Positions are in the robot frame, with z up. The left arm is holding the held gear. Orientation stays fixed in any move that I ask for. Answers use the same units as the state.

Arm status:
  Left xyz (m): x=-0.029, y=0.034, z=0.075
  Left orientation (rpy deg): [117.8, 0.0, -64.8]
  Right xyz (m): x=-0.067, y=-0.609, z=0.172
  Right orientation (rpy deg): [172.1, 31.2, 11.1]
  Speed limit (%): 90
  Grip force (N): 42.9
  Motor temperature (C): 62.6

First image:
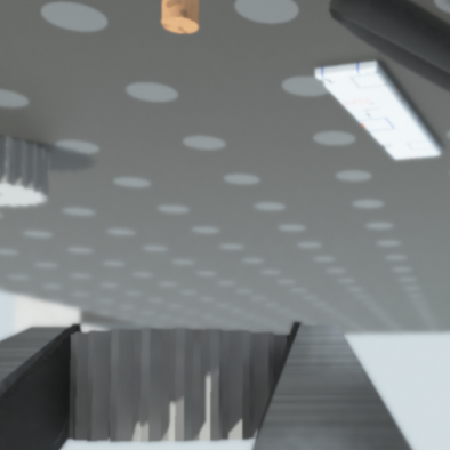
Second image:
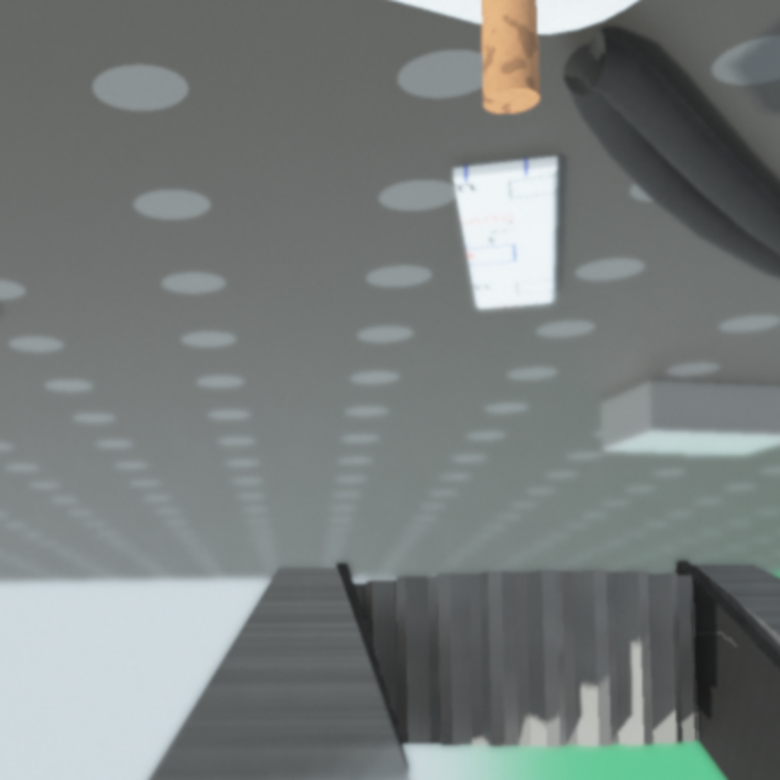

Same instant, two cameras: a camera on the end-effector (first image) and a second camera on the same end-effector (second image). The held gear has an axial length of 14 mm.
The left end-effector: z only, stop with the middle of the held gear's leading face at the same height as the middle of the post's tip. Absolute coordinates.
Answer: x=-0.029, y=0.034, z=0.030
